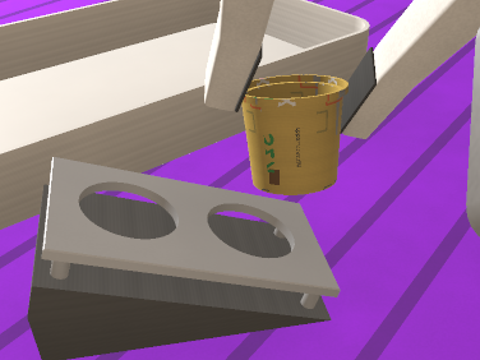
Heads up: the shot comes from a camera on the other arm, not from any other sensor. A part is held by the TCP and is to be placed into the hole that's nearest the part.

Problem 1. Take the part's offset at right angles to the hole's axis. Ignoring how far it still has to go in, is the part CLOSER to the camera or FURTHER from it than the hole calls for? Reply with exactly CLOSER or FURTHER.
FURTHER
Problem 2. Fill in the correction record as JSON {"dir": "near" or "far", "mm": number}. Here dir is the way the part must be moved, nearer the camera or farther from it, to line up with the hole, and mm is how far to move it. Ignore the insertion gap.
{"dir": "near", "mm": 6.7}
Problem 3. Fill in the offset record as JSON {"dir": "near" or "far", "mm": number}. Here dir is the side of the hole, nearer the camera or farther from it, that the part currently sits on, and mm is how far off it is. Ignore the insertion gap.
{"dir": "far", "mm": 6.7}
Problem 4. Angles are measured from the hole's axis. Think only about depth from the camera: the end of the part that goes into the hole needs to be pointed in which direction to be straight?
Away from the camera
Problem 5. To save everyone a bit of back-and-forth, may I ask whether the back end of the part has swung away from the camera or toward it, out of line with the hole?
Away
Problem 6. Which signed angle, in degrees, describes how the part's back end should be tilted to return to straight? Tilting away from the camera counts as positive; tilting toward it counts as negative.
-3°
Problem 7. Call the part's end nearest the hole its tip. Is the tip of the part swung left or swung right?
It's swung right.
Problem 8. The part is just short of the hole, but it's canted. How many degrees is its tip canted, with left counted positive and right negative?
-23°
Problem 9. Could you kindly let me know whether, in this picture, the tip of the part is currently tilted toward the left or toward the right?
The tip is tilted toward the right.
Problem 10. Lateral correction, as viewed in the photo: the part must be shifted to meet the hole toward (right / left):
Left
